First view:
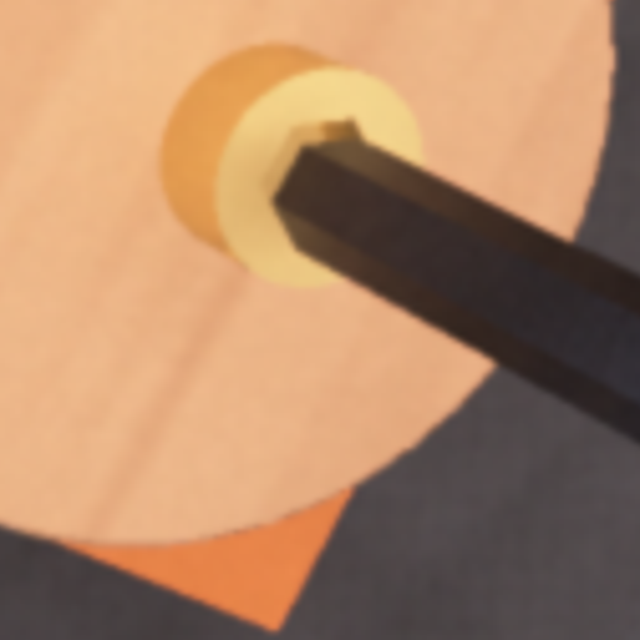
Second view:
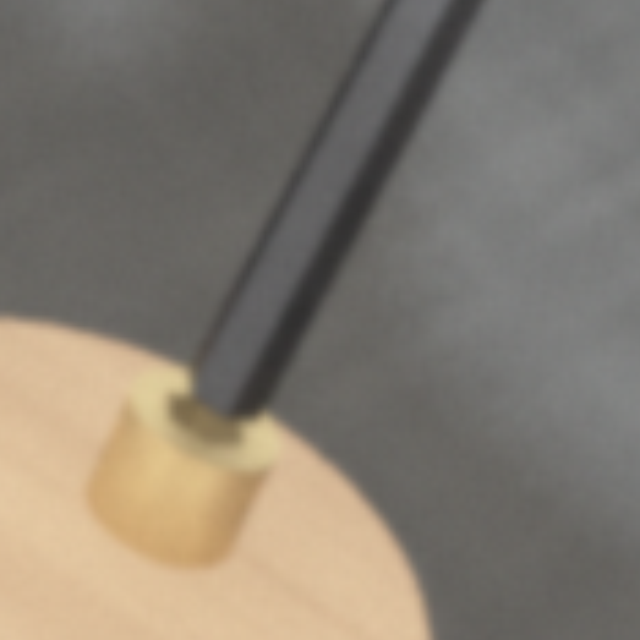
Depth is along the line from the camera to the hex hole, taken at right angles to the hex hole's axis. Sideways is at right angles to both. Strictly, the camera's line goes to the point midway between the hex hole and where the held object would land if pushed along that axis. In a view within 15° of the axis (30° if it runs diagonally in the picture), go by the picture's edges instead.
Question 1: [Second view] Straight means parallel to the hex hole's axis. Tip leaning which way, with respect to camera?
Toward the camera.
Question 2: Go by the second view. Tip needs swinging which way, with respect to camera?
Away from the camera.
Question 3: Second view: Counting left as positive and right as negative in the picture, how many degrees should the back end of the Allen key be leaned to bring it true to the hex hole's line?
2°
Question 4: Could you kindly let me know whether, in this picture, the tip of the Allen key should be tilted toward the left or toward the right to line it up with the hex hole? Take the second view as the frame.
The tip should be tilted toward the right.
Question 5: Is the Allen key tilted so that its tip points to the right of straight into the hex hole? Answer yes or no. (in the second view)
no
